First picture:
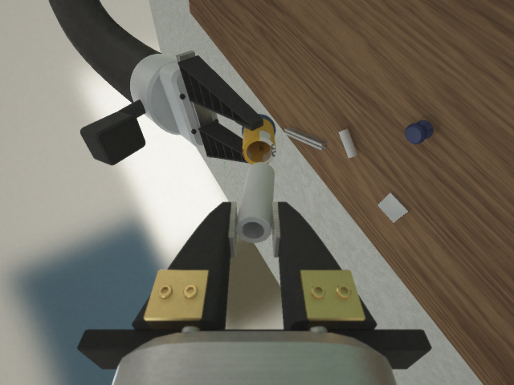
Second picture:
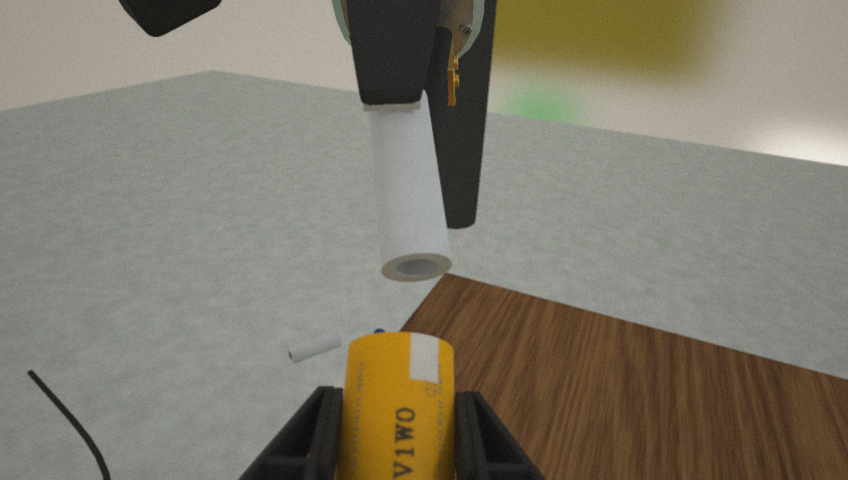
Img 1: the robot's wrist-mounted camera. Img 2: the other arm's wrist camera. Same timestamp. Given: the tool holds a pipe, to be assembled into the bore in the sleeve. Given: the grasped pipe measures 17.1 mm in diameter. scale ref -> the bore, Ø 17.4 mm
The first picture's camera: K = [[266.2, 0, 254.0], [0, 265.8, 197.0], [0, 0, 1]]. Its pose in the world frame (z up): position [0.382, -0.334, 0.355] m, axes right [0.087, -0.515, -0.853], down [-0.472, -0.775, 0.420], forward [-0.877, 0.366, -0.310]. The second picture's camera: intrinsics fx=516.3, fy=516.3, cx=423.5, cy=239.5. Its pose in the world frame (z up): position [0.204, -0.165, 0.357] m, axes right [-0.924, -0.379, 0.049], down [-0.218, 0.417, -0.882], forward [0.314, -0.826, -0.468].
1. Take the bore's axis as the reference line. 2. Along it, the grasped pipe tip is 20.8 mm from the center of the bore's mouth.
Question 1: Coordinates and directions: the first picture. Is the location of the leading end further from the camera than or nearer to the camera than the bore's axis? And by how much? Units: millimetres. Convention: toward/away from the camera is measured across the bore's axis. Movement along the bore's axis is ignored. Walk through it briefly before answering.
The first picture: leading end at (261, 174), bore at (259, 152)
The second picture: leading end at (416, 268), bore at (400, 351)
Let g be the gap along the axis, d the offset away from the first picture's camera, and s the offset to the right in the first picture
s ≈ 0.8 mm
In the first picture it looks 13.6 mm out along the axis: 0.54 g + 0.84 d = 13.6
In the second picture it looks 19.5 mm out along the axis: 0.95 g + 0.03 d - 0.33 s = 19.5
Solving: g = 20.7 mm, d = 2.9 mm
Final answer: further, 2.9 mm
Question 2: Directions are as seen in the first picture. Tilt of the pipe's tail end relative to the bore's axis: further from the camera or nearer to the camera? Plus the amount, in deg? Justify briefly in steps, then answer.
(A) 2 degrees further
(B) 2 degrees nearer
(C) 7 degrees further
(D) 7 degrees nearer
If it were straight, the pipe would be seen about 37° from end-on
It's seen about 30° from end-on
Its tail end leans 37 - 30 = 7° nearer to the camera, so its leading end points further from the camera
Final answer: D
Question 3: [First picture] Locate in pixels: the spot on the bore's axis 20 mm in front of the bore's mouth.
(259, 169)
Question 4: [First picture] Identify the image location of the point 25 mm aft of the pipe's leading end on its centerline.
(257, 197)
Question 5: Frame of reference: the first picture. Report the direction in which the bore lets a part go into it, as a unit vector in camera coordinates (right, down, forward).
[0.00, -0.67, 0.74]
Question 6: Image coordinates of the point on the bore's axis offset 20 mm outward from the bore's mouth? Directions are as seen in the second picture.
(404, 269)
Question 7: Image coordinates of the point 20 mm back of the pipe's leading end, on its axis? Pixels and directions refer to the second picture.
(408, 197)
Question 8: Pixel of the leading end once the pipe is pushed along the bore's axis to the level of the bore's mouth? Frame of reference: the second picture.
(414, 352)
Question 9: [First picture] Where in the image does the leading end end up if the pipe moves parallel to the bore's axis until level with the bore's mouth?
(260, 155)
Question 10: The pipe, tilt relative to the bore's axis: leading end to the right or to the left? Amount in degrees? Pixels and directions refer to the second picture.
right, 8 degrees
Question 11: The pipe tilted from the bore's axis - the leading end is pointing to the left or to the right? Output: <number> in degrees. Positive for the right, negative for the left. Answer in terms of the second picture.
8
